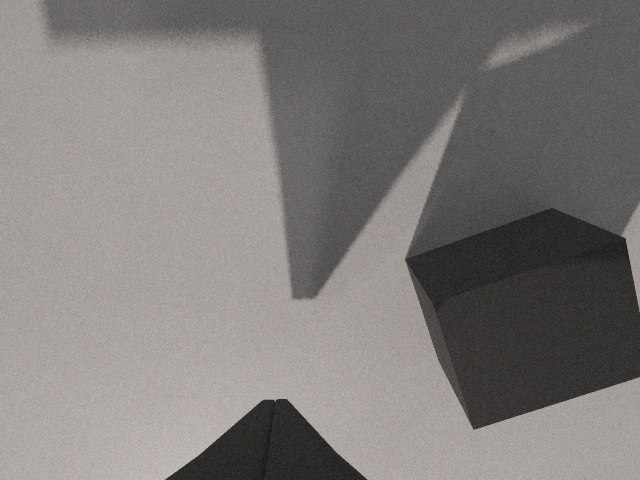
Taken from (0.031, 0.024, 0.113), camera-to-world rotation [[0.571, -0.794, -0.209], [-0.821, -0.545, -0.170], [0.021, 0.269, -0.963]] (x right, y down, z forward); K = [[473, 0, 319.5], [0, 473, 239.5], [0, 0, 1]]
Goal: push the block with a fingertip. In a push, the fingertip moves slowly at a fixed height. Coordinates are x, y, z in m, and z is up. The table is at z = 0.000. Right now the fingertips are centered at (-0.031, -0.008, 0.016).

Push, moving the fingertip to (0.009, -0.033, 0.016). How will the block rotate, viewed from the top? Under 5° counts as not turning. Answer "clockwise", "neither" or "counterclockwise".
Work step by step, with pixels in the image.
The push goes from (275, 409) to (461, 335).
In the image, it goes mostly right.
The center of mass is at (515, 310). Projected to the push's height, it's at (519, 314).
The push's line passes through the center of mass.
Pushing right, through the center of mass, slides it with almost no turn.
Answer: neither

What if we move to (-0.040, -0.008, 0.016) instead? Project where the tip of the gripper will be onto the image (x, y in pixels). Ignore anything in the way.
(253, 438)
